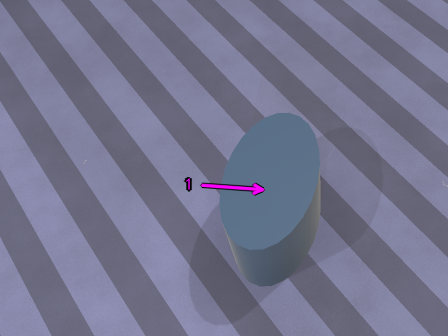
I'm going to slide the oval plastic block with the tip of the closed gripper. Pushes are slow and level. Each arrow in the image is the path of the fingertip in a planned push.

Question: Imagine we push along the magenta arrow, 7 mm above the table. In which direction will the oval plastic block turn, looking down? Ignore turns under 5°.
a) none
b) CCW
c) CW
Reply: c
